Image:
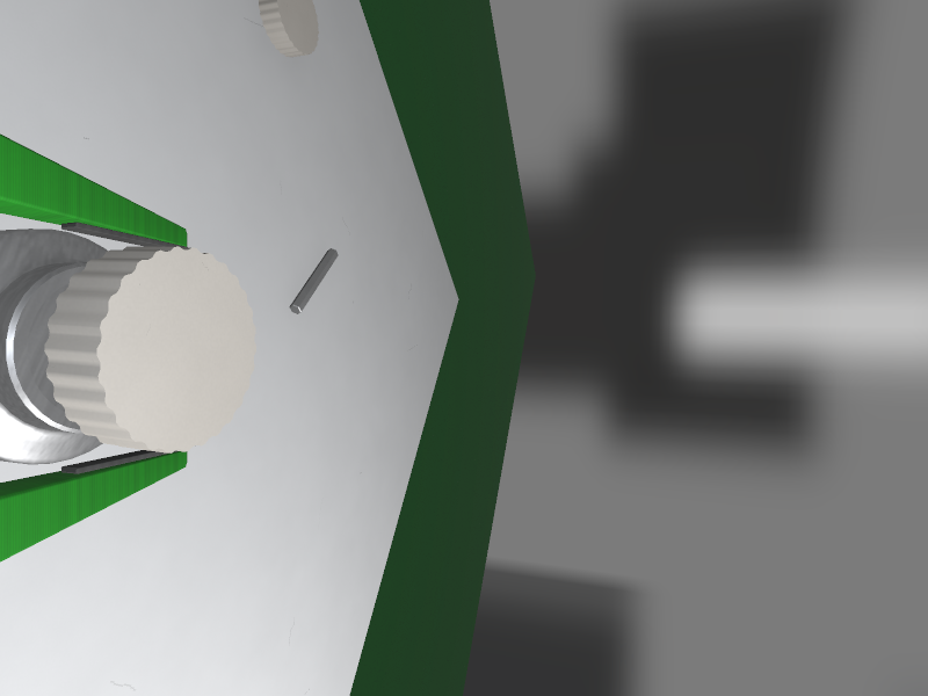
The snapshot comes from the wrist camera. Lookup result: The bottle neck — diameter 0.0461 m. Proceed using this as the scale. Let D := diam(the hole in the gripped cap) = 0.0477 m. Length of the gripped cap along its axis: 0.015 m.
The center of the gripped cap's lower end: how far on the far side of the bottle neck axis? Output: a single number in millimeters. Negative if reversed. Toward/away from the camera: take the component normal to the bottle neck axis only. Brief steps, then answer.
Leading end at [144, 346], bottle neck at [100, 348]
Gap along the axis ≈ 17.1 mm
Pushed straight on, it lands at [94, 345]
Its miss has a component of 6.2 px closer to the camera
Scale that way ≈ 3.44 px/mm
Offset = 6.2 / 3.44 = 1.8 mm
So: -1.8
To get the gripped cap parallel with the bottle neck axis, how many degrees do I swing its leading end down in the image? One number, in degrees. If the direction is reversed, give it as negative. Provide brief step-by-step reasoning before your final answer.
Leading end at [144, 346]
10 mm back along its center line: [175, 349]
If it were straight, that would be at [175, 347]
The difference has a component of 1.3 px down in the image
At about 3.95 px/mm, that's 1.3 / 3.95 = 0.3 mm
Its back end leans asin(0.3 / 10) = 2° that way, so its leading end points up in the image
So: 2
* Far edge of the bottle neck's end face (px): [166, 350]
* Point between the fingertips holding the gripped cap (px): [181, 348]
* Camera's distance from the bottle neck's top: 18.0 cm
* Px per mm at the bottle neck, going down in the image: 3.7
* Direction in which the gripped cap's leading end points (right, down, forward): [-0.96, -0.06, 0.29]
